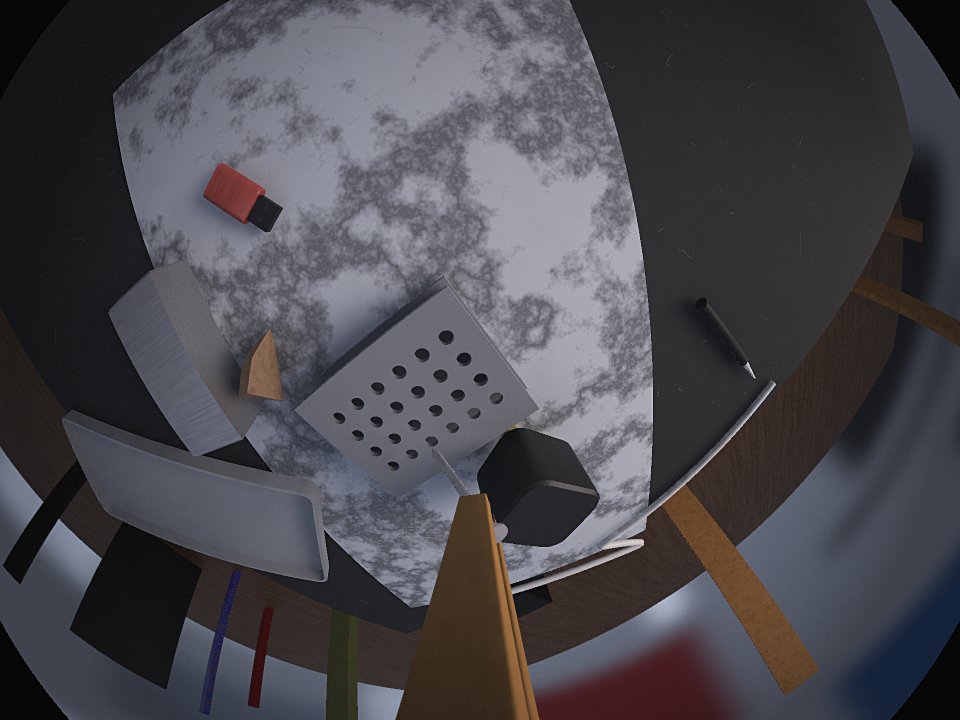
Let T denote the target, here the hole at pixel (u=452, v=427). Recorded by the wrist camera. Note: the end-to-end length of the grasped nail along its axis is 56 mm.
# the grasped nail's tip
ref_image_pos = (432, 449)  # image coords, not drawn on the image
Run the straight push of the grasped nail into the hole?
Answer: No. Tilt the grasped nail's back end 17.4 deg to the left and 7.6 deg away from the viewer, pivoting on its tip. Shift the grasped nail 0.010 m to the right and 0.002 m toward the viewer. Then guide it straight in.

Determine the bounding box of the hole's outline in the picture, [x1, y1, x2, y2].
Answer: [445, 422, 458, 433]

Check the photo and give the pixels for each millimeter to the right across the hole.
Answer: 2.2

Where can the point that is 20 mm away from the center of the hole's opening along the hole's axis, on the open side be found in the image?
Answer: (457, 456)

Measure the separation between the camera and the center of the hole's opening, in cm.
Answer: 15.4 cm

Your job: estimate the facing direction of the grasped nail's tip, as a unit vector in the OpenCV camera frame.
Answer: [-0.45, -0.25, 0.86]

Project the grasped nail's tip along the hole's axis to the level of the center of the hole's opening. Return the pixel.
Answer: (431, 434)

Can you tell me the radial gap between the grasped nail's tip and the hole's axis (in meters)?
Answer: 0.010
